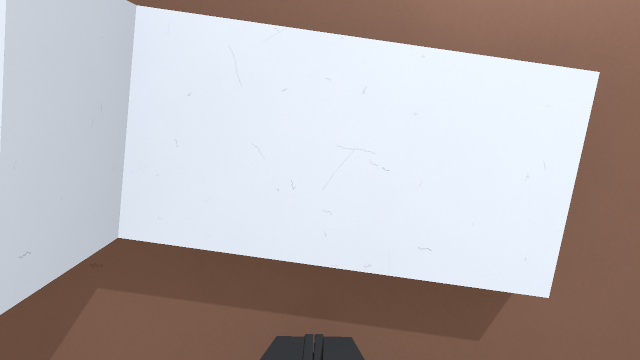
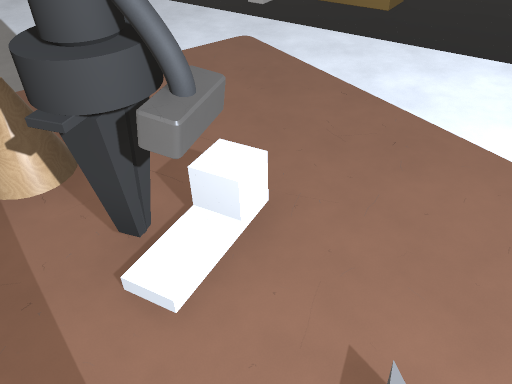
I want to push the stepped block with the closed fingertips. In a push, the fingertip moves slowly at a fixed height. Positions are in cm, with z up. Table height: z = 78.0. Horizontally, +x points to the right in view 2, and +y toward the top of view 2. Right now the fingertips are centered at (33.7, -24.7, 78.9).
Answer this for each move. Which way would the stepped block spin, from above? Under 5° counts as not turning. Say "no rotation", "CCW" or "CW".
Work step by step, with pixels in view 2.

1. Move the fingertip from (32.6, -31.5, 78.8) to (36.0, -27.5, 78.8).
Center of mass: (217, 205)
Path: (93, 307) to (159, 259)
The line of the push goes through the center of mass.
That leaves almost no lever to turn it.
Answer: no rotation
